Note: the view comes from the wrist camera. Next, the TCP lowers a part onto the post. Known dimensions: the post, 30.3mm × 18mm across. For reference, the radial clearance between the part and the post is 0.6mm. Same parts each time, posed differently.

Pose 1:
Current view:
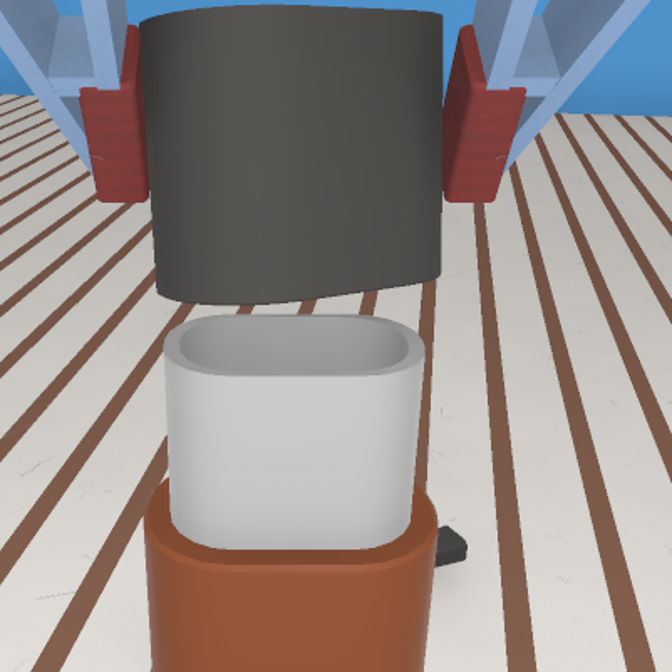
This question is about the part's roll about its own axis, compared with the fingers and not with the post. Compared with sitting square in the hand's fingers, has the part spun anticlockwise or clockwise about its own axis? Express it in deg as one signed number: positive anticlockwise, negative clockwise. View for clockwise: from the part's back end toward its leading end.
31
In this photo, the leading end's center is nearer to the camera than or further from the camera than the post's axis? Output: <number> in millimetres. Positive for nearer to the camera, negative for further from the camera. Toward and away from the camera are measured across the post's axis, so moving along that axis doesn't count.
-2.4
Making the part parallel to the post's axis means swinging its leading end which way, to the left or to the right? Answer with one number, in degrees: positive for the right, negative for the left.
-3

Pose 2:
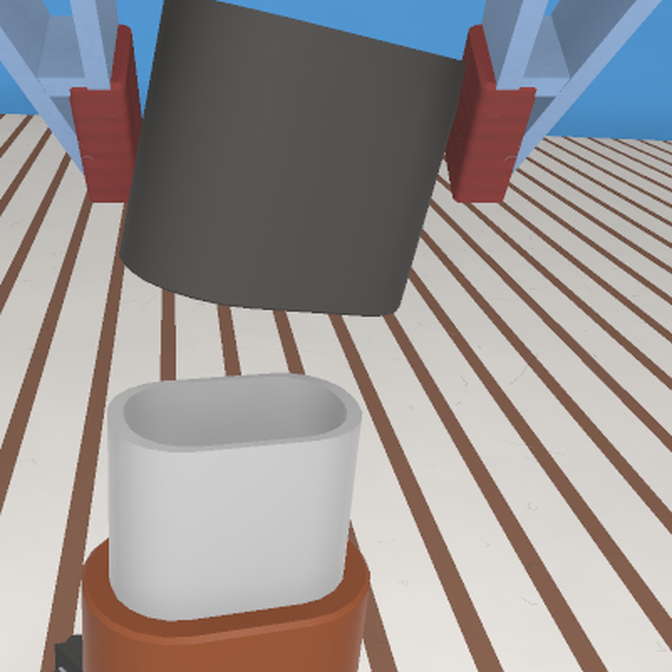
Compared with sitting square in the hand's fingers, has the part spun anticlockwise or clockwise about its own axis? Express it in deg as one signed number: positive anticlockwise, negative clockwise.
27
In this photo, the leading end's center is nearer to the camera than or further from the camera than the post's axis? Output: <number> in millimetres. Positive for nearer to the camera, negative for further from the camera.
-5.4
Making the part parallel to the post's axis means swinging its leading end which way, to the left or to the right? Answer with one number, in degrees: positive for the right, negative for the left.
9

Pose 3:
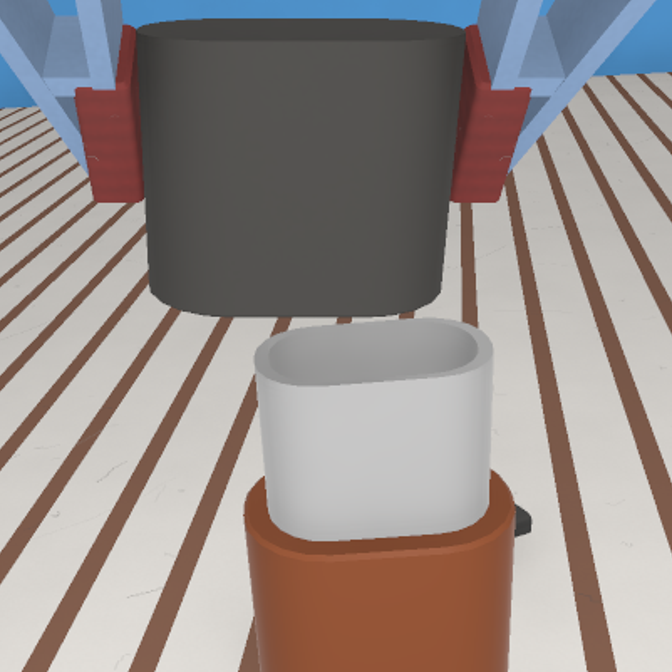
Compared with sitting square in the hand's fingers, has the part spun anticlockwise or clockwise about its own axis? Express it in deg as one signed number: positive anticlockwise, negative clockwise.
0
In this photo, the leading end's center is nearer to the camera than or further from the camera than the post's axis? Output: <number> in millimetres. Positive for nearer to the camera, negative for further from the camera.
4.8
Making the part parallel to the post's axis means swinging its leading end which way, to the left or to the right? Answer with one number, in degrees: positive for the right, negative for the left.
5

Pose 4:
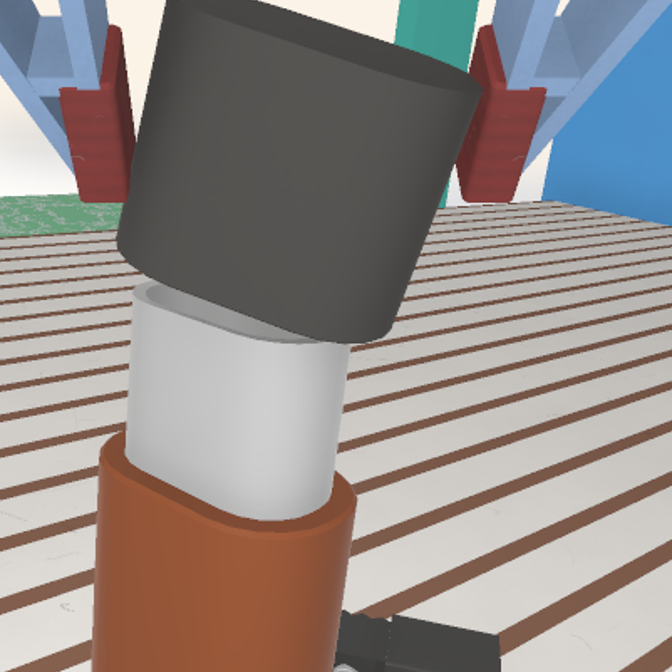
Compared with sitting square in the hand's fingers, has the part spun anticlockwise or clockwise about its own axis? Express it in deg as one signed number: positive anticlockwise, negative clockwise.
-16
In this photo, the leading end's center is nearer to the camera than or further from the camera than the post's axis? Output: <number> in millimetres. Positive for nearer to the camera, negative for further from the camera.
5.5
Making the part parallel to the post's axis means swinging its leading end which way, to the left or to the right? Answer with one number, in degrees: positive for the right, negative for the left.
10

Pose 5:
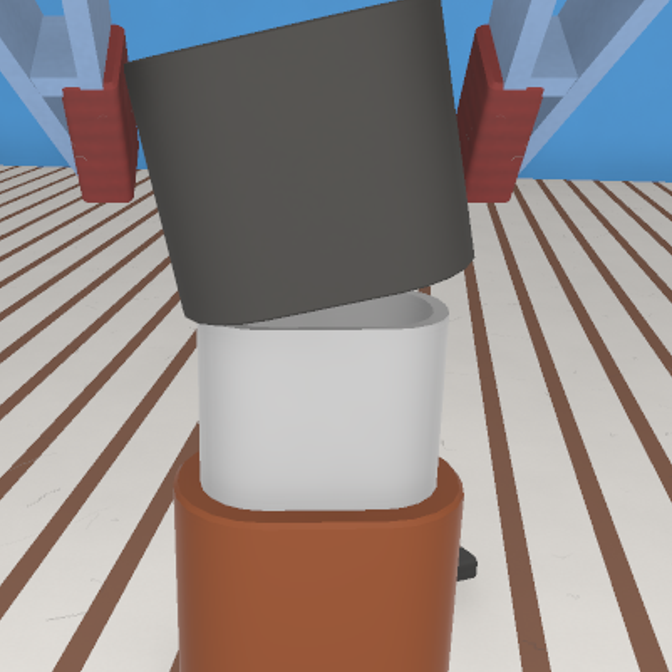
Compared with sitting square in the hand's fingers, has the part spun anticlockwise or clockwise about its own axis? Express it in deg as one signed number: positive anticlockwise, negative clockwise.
0
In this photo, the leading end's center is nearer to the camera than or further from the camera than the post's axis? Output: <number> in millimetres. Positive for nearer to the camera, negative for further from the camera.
2.0
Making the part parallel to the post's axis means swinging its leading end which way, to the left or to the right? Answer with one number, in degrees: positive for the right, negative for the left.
-12

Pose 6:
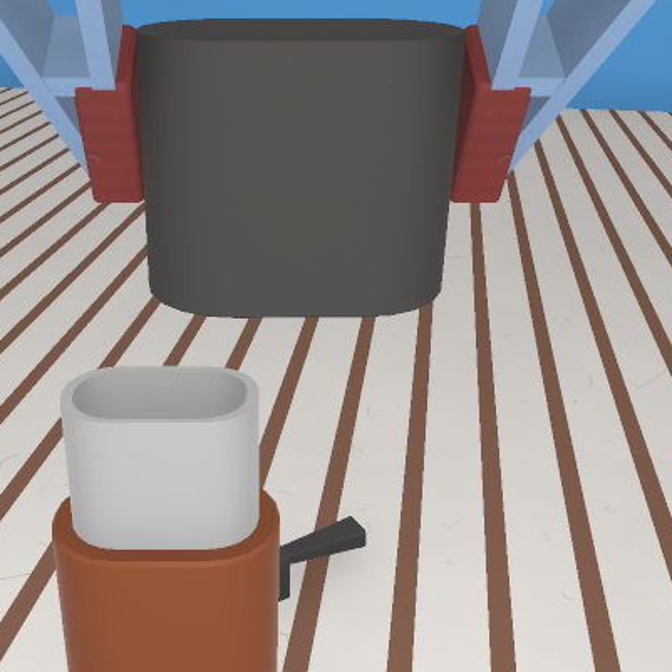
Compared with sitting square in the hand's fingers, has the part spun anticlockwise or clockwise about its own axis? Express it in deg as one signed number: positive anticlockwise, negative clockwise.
1
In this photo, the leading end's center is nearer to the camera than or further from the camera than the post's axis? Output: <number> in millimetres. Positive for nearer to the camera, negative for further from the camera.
22.6
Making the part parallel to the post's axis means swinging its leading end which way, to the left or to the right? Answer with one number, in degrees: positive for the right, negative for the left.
0

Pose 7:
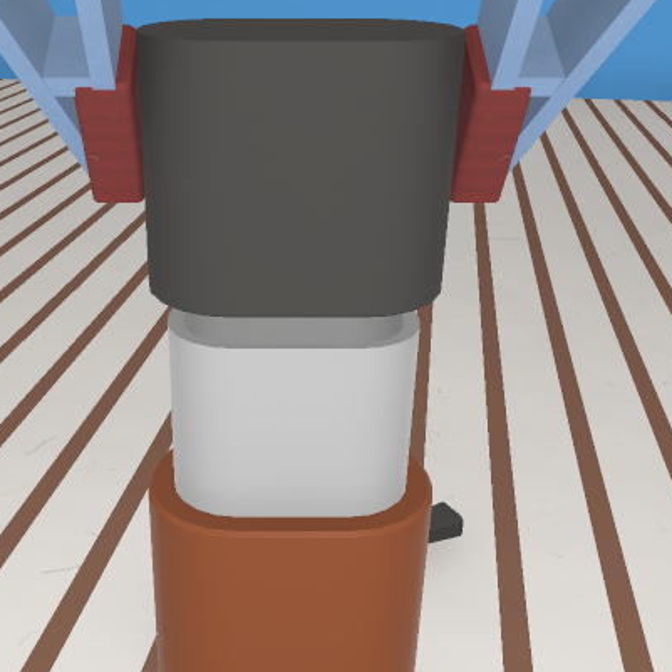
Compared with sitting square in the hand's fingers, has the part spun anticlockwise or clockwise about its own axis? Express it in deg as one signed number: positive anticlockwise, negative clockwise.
0
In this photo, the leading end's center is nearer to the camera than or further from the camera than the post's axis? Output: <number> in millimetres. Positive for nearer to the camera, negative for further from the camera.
0.0
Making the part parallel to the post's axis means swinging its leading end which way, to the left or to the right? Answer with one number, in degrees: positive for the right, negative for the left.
0

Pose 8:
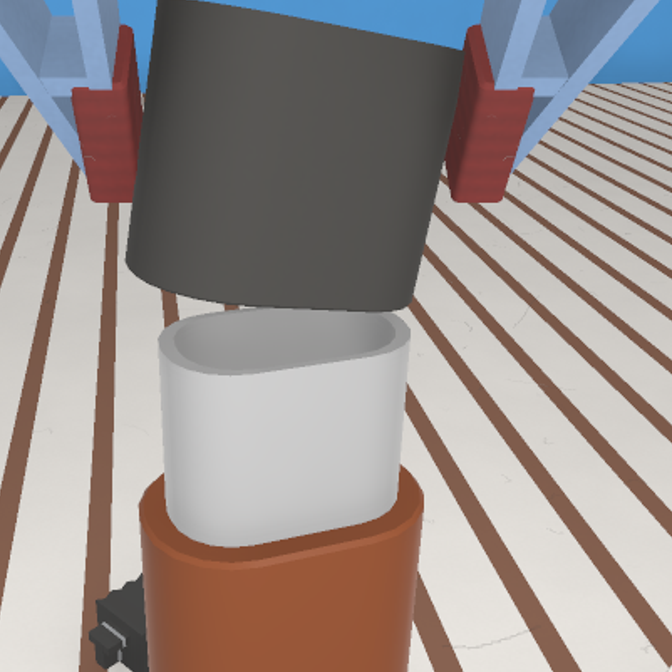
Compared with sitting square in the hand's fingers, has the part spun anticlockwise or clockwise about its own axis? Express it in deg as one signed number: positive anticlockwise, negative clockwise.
23
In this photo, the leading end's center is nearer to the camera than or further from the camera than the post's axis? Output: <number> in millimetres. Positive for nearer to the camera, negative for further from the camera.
-1.1
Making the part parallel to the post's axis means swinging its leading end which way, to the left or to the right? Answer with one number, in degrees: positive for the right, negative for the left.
9
